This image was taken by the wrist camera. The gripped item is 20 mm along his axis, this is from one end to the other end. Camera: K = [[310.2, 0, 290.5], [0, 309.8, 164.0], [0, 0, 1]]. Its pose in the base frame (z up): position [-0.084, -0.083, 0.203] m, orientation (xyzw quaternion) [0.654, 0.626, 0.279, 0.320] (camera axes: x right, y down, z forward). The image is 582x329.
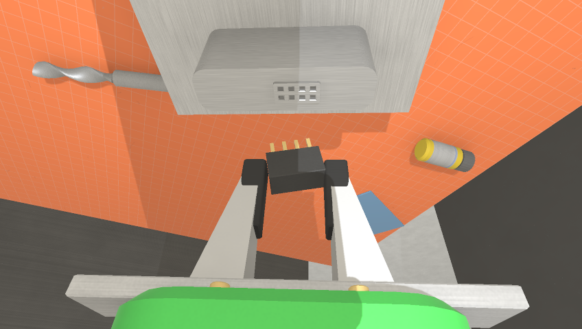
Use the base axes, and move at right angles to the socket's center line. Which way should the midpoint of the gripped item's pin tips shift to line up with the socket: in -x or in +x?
-x
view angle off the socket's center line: 37°

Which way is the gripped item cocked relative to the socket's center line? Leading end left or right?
left

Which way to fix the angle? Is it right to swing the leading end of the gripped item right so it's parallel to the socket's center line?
yes
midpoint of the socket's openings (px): [296, 93]

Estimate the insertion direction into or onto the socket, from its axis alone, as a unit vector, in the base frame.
[0.00, 0.00, -1.00]
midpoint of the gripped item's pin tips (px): [289, 146]
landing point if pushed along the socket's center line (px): [292, 101]
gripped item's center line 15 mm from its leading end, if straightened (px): [288, 173]

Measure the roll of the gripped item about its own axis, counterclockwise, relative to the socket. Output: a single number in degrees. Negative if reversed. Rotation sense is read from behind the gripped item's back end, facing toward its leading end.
-1
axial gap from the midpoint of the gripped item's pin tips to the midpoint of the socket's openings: 30.2 mm

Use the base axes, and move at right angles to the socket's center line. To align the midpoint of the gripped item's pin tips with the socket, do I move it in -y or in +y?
+y
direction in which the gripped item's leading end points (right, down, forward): [-0.15, -0.74, 0.66]

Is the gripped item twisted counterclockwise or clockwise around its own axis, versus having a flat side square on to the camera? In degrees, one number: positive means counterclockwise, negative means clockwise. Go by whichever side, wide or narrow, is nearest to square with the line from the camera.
-7

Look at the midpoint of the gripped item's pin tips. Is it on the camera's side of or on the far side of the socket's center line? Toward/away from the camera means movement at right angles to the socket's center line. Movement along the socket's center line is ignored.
far side
